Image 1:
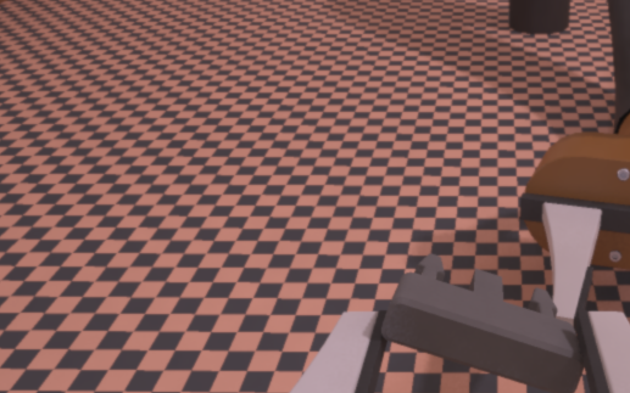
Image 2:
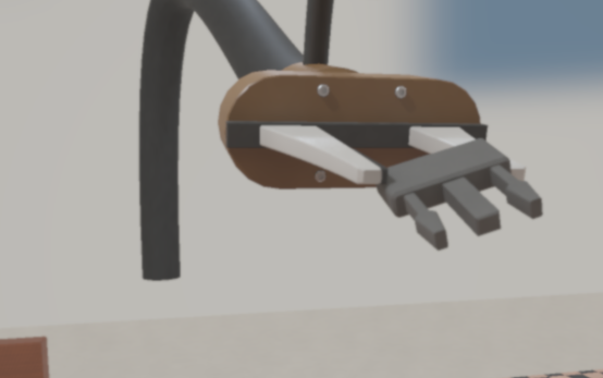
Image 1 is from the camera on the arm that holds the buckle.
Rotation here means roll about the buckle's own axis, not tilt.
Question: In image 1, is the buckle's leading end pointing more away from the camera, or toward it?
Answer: away
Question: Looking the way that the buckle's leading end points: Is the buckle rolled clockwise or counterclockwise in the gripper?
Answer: clockwise
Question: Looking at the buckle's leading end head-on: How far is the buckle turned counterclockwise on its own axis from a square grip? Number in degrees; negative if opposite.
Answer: 18
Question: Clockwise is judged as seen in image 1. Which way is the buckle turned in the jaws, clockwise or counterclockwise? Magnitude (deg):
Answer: clockwise, 18 degrees
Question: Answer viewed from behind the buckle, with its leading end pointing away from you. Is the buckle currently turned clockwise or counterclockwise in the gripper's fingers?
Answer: clockwise
